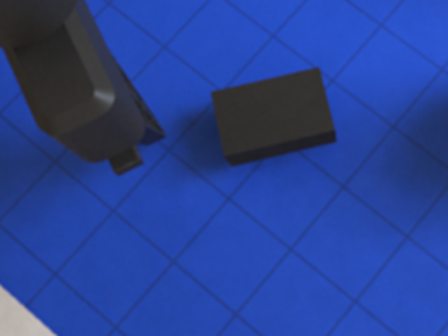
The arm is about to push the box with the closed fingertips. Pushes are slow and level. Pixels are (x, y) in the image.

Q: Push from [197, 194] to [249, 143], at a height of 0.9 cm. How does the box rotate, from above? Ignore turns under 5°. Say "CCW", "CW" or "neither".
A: neither
